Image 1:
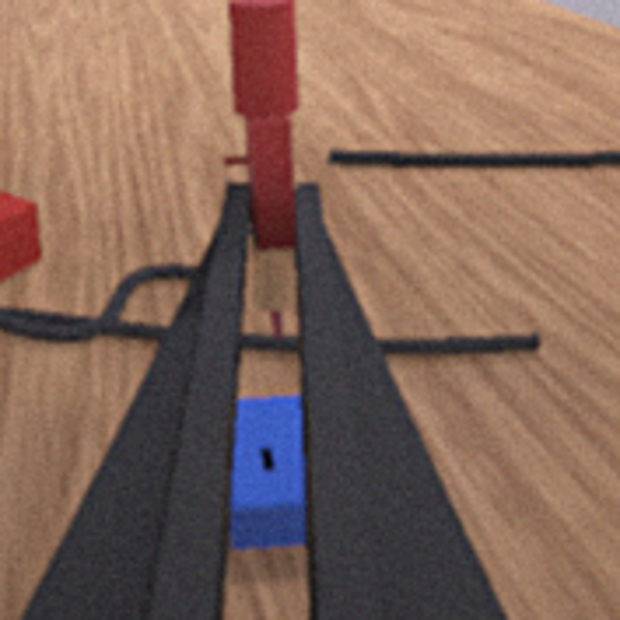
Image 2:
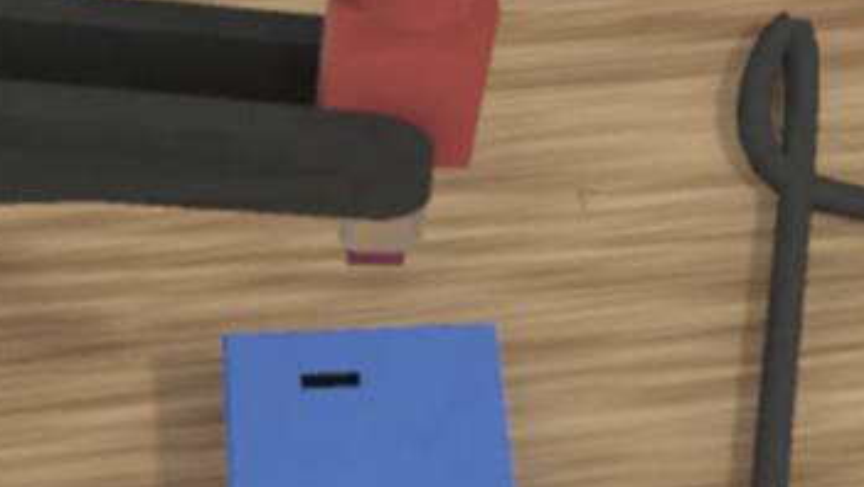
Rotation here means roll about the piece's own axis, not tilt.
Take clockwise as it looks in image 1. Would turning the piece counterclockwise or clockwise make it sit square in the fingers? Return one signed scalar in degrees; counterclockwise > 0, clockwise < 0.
-8
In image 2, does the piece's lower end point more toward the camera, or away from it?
away
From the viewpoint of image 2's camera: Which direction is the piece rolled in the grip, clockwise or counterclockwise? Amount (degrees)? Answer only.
8° counterclockwise
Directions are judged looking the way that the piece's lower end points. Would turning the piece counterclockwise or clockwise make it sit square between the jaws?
clockwise
